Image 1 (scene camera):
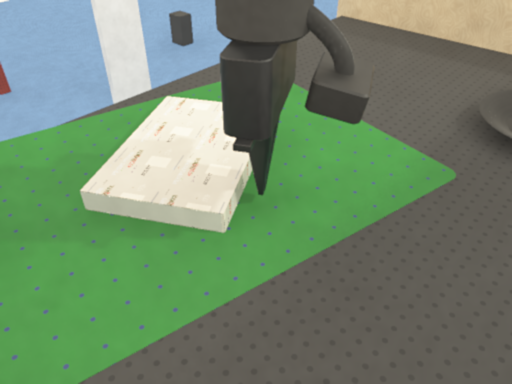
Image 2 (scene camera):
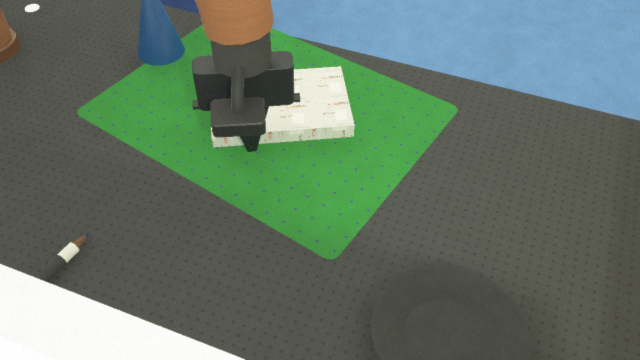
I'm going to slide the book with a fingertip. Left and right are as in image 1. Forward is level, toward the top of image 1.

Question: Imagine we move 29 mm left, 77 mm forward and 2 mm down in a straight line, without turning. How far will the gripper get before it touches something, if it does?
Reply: About 30 mm
